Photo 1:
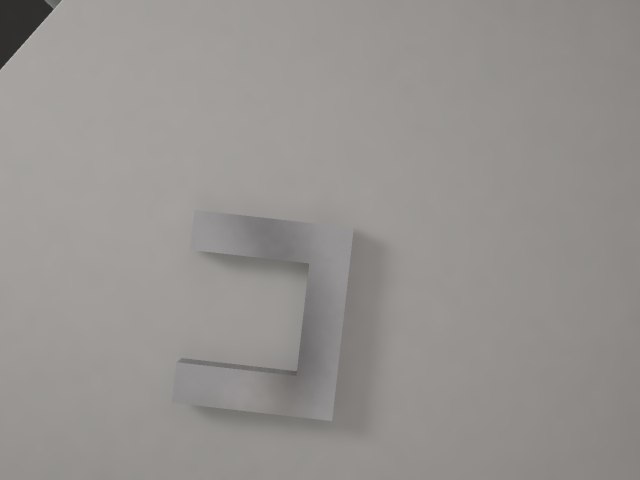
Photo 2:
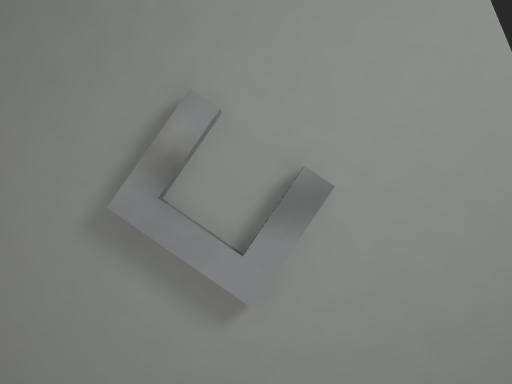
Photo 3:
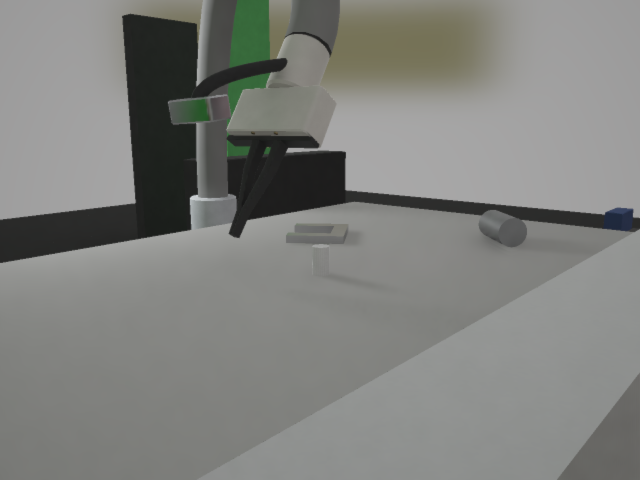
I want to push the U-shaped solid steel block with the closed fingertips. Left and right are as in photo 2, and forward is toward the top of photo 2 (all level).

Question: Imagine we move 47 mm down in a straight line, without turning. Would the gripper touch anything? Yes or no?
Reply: Yes
